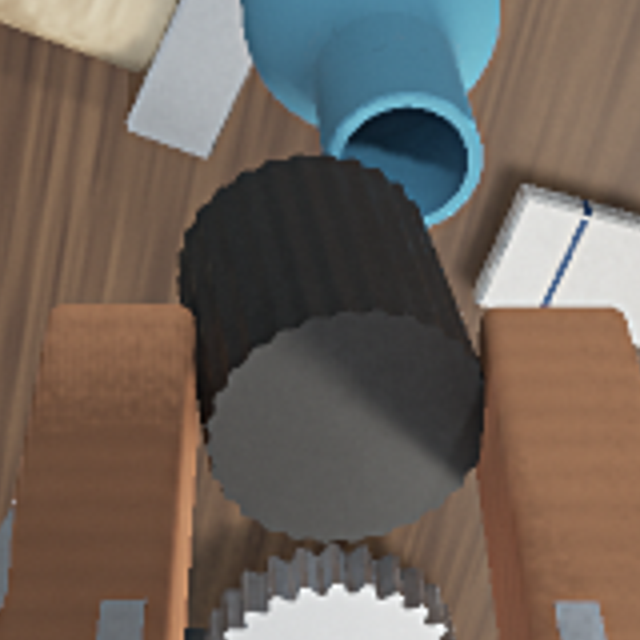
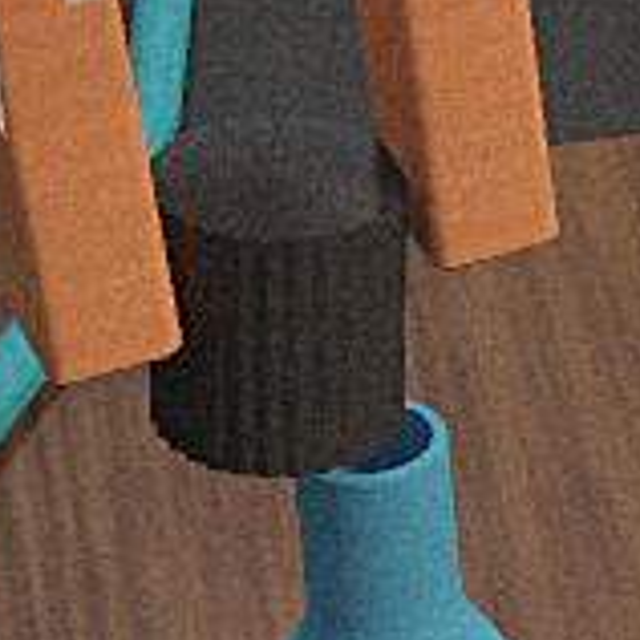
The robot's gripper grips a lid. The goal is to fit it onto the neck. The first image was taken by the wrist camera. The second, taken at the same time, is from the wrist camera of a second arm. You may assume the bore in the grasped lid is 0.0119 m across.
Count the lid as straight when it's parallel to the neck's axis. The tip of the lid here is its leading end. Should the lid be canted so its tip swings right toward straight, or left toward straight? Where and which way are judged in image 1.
Right
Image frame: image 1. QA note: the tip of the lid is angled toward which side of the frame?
Left
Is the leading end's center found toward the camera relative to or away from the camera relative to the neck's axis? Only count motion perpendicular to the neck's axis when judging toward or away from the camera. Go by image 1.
away
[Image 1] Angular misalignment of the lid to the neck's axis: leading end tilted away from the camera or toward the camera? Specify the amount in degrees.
toward, 1 degree
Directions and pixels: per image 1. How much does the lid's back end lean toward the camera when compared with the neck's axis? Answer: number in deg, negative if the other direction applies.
-1
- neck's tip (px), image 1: (404, 165)
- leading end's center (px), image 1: (304, 265)
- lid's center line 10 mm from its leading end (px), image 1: (327, 350)
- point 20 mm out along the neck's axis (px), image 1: (438, 325)
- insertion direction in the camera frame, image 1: [-0.05, -0.55, 0.83]
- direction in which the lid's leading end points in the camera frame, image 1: [-0.14, -0.55, 0.82]
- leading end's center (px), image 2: (277, 409)
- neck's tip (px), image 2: (368, 437)
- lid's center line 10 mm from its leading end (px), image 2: (277, 283)
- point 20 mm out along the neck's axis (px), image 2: (345, 194)
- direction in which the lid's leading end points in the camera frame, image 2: [-0.08, 0.86, 0.50]
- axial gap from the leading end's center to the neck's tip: 6.8 mm
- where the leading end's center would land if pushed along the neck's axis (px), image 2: (286, 491)
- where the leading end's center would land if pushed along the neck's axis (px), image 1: (298, 214)
